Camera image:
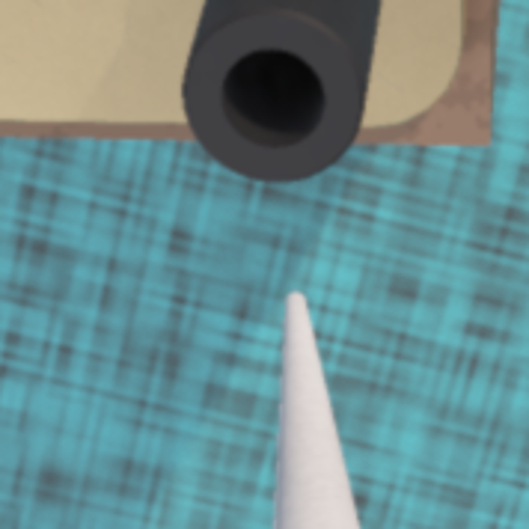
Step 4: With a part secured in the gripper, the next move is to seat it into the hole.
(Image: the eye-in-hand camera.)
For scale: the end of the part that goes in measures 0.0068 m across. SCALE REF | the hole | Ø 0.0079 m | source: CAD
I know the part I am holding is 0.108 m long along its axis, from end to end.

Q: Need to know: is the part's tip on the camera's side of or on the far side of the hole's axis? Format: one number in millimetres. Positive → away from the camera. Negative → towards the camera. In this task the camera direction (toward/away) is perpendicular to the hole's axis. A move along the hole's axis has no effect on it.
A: 2.4
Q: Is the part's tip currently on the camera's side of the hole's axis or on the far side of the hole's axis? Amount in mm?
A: 2.4 mm to the far side
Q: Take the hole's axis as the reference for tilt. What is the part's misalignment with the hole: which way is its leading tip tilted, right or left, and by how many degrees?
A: Left, 7 degrees
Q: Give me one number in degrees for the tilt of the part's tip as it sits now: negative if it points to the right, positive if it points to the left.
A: +7°
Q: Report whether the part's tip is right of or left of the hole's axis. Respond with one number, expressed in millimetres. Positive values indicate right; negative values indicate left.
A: 4.4
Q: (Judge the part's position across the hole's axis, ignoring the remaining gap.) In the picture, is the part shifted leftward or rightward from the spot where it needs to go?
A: It's shifted rightward.
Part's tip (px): (295, 302)
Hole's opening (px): (273, 98)
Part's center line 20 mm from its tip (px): (307, 439)
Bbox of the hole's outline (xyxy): [221, 48, 324, 147]
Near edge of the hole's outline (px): (282, 49)
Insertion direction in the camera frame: [0.01, -0.54, 0.84]
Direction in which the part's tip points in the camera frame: [-0.10, -0.56, 0.82]
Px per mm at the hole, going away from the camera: 12.5
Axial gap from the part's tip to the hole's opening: 29.5 mm
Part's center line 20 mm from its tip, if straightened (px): (271, 432)
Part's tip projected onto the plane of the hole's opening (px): (324, 141)
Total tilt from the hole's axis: 7 deg
